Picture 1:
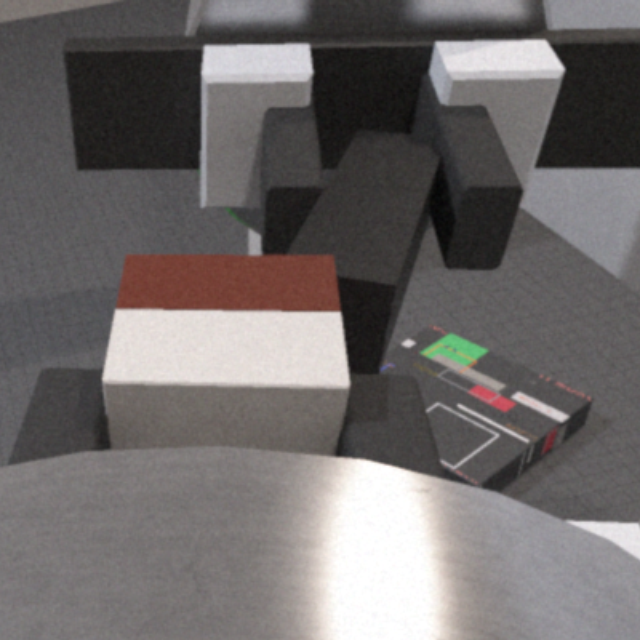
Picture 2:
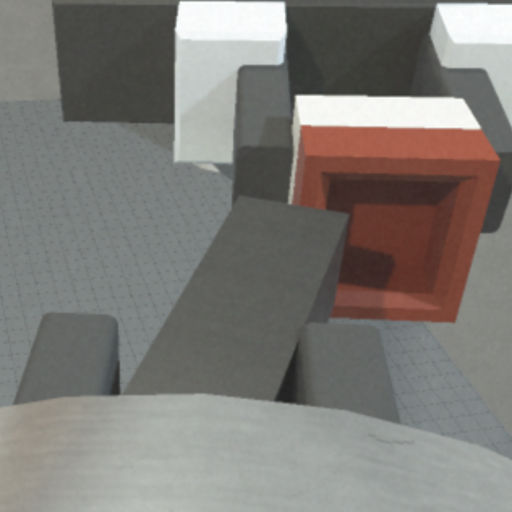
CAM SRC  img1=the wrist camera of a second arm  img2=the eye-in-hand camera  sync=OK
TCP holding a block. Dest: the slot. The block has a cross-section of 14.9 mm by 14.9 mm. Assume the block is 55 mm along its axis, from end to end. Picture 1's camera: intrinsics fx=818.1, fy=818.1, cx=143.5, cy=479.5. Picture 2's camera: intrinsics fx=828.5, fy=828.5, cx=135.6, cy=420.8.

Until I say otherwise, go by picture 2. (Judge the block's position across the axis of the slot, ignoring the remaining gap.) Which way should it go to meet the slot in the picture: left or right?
Right
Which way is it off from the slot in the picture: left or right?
Left
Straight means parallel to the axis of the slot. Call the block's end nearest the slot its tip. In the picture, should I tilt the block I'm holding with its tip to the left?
Yes
